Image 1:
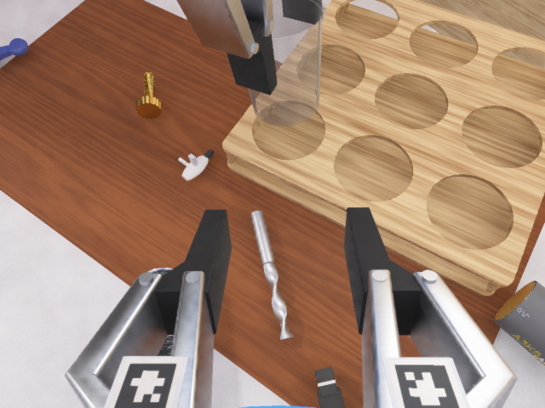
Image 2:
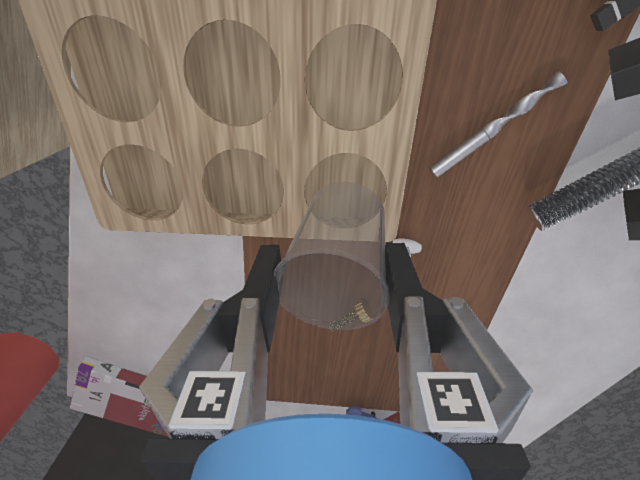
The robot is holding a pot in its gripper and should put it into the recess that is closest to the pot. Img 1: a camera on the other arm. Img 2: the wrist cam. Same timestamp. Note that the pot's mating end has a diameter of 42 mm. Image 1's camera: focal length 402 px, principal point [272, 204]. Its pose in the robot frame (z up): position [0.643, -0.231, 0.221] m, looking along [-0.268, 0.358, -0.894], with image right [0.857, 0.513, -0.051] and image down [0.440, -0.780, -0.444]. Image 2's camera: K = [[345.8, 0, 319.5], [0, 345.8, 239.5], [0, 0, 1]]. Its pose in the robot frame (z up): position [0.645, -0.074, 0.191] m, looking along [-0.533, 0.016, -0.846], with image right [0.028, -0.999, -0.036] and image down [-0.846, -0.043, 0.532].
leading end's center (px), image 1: [286, 104]
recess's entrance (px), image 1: [288, 129]
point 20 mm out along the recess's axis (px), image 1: [288, 110]
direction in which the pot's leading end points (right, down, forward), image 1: [0.12, 0.62, 0.77]
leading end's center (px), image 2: [346, 214]
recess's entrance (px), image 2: [345, 193]
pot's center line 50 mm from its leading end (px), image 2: [332, 280]
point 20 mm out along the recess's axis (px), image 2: [346, 207]
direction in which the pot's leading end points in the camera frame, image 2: [0.19, -0.66, 0.73]
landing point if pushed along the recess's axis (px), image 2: [345, 194]
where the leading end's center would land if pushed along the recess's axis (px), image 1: [287, 128]

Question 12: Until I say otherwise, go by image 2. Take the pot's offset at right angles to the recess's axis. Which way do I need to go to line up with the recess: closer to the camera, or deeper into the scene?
Closer to the camera.

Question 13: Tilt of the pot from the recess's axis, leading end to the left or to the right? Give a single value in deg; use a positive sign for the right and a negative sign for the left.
10

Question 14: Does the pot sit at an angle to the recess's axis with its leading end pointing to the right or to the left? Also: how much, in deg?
right, 10°

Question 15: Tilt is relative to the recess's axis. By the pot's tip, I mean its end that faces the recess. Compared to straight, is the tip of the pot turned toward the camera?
Yes

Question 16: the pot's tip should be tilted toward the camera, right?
no

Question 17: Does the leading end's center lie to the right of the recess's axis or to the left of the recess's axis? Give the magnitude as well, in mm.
0.0 mm

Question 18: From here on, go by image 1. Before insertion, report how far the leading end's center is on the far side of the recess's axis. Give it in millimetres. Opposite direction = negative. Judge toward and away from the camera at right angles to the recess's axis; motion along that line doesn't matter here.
0.4

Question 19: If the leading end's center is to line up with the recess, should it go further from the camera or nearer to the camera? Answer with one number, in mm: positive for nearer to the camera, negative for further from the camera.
0.4
